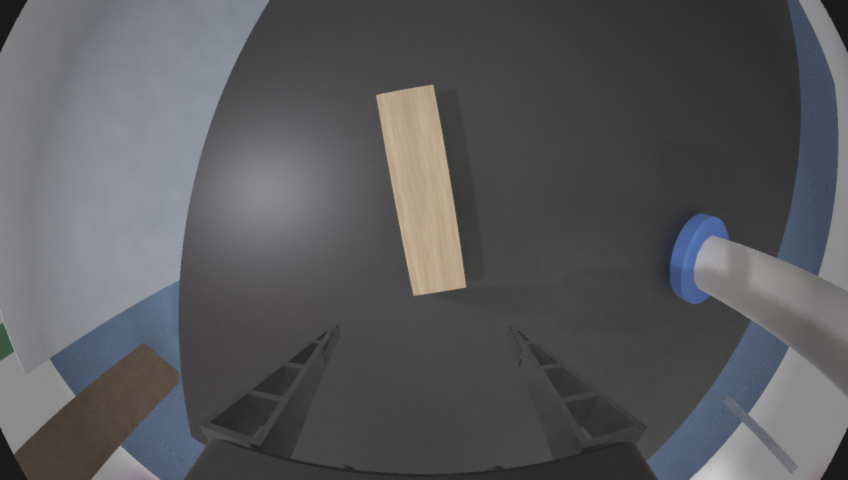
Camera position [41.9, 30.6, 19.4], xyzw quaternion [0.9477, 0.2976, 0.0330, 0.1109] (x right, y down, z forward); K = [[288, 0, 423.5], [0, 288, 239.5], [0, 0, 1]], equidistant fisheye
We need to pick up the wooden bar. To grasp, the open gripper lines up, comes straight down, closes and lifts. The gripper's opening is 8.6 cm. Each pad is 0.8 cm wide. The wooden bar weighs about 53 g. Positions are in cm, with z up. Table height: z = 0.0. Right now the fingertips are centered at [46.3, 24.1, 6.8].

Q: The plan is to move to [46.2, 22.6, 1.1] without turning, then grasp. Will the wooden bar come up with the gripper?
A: No

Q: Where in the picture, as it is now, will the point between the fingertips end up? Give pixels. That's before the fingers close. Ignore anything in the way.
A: [409, 304]

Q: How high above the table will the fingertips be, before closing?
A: 1.1 cm

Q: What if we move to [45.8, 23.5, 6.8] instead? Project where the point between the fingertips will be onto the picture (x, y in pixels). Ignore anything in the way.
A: [407, 336]

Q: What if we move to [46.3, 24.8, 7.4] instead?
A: [431, 329]

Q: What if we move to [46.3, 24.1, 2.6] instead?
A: [423, 298]

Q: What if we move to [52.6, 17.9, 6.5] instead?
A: [447, 434]
